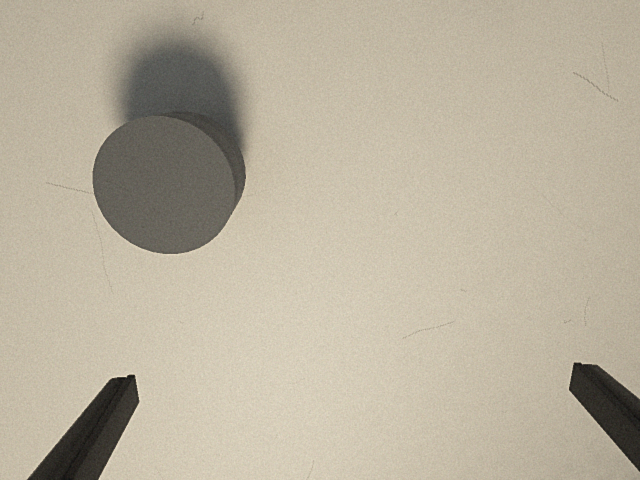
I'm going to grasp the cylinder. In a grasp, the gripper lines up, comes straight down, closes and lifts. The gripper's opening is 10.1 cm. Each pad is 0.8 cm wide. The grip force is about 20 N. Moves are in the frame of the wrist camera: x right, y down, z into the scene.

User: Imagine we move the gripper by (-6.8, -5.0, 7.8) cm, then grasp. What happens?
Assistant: It's held firmly, and lifts cleanly.

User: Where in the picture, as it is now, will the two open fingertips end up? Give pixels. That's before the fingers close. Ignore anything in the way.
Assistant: (46, 199) and (298, 194)

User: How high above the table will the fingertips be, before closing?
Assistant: 3.2 cm

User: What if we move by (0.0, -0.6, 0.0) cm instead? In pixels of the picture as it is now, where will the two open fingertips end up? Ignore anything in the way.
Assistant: (137, 363) and (570, 351)

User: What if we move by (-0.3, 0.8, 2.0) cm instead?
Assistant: (154, 392) and (519, 381)

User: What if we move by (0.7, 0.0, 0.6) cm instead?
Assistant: (175, 379) and (583, 368)

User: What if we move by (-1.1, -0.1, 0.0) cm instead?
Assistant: (90, 381) and (523, 369)

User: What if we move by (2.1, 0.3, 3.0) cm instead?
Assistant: (250, 364) and (587, 355)
